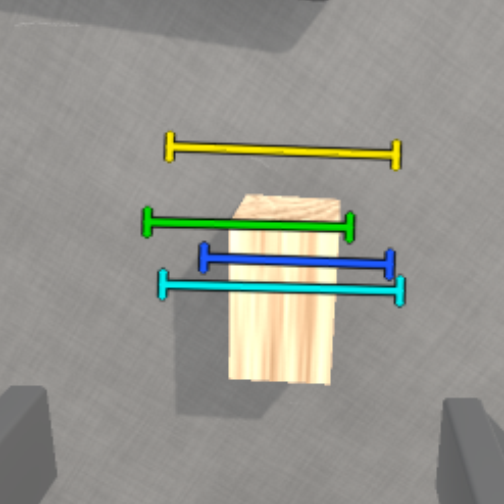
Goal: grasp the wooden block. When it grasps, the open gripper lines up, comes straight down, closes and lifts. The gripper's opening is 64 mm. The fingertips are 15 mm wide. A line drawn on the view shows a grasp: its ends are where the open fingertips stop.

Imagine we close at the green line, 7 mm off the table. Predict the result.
It's held firmly, and lifts cleanly.
